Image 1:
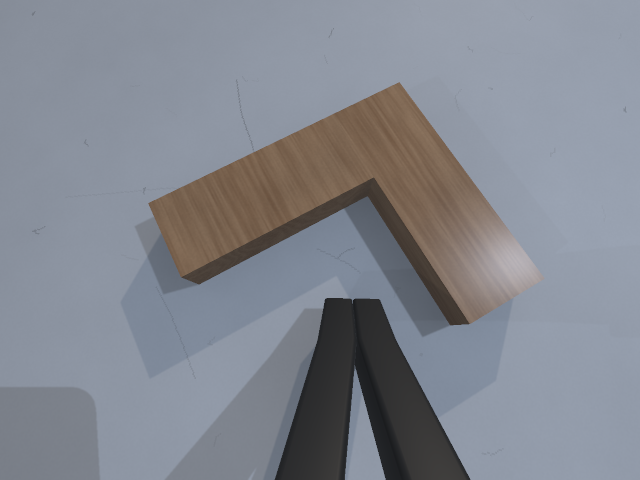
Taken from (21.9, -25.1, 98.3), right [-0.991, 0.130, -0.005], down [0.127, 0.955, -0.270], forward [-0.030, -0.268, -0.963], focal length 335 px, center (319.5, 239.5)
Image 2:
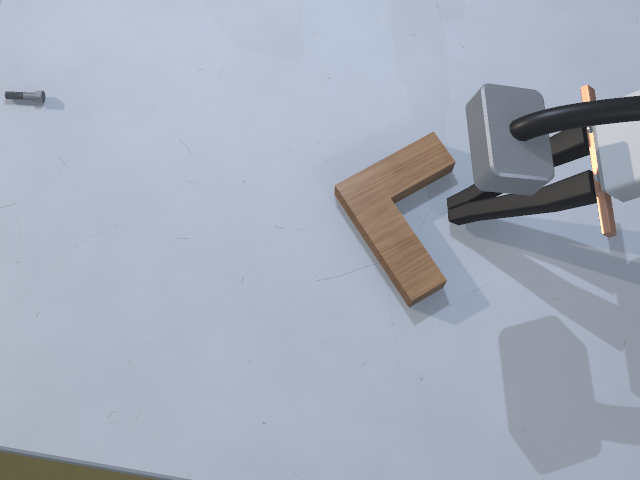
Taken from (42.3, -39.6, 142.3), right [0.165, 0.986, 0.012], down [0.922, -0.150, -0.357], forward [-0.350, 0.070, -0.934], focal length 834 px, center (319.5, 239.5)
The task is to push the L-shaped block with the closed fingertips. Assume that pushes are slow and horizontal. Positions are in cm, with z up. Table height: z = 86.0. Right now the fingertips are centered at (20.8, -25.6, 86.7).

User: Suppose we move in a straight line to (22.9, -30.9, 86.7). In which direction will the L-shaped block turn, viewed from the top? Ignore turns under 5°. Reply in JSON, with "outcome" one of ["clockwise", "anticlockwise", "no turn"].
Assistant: {"outcome": "clockwise"}

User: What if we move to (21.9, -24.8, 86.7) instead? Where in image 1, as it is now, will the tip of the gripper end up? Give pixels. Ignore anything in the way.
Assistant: (323, 342)

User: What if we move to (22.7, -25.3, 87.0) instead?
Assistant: (294, 328)
